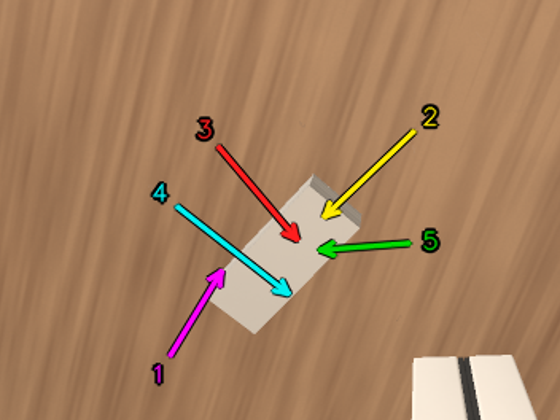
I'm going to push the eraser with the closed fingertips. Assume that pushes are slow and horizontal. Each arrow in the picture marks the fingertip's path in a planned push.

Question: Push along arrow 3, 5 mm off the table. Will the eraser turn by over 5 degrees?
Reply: Yes
